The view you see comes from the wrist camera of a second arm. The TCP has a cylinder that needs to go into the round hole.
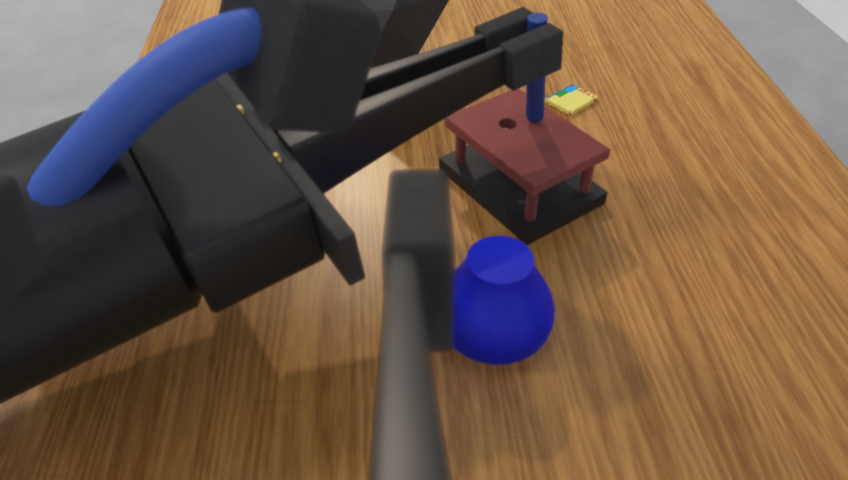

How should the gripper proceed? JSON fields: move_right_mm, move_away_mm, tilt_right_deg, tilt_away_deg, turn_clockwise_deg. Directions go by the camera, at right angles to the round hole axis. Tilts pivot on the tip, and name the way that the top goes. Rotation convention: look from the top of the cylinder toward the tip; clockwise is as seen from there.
{"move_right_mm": -12.1, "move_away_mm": -3.0, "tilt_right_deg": 4, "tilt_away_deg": 3, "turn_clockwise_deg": 0}
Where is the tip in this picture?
(534, 121)
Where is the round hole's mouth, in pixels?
(507, 123)
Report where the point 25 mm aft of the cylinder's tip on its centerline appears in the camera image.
(536, 74)
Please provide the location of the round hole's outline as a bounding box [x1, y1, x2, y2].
[498, 118, 516, 128]
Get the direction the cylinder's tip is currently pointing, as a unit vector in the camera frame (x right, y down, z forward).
[0.09, 0.69, 0.72]
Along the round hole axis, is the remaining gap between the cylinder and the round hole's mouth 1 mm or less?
yes
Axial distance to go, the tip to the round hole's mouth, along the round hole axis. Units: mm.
0.2 mm
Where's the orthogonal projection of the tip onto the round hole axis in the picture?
(507, 123)
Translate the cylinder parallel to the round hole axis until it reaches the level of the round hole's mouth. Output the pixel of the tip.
(534, 121)
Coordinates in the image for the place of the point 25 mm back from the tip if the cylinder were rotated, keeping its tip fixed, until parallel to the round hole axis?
(540, 72)
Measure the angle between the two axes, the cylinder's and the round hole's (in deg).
5
